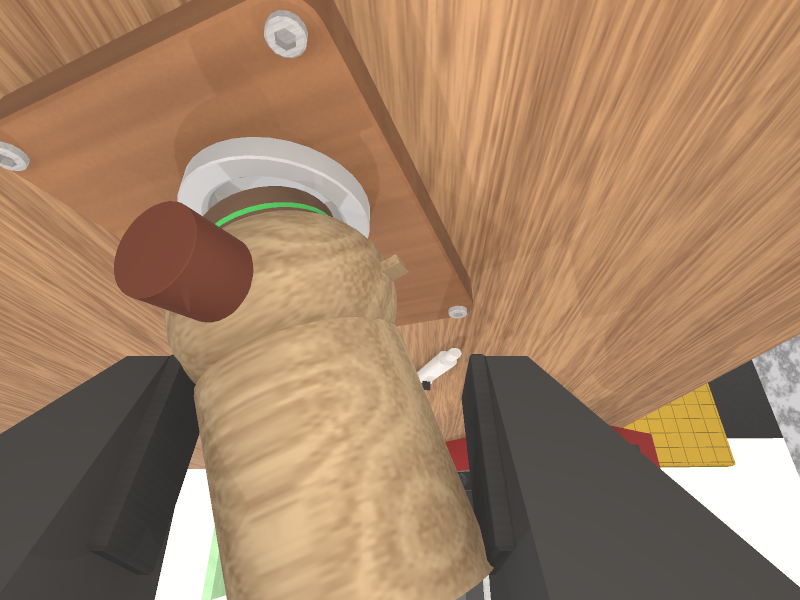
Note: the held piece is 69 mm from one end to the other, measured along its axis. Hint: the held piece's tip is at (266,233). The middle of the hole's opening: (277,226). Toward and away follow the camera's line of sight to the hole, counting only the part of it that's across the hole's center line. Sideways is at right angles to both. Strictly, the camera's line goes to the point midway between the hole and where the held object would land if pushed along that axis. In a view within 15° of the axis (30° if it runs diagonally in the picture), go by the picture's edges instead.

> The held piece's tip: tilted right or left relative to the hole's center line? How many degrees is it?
Left, 20 deg

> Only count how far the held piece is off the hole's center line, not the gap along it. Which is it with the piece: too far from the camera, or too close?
Too close to the camera, 5 mm.
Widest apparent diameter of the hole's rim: 139 px
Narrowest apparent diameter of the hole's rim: 79 px
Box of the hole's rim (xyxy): [206, 179, 343, 262]
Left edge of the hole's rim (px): (206,212)
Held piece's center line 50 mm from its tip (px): (336,477)
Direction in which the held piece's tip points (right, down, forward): [-0.35, -0.83, 0.42]
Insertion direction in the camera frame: [0.00, -0.88, 0.47]
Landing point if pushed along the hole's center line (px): (270,212)
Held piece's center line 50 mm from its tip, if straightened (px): (218,499)
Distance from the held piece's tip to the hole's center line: 5 mm
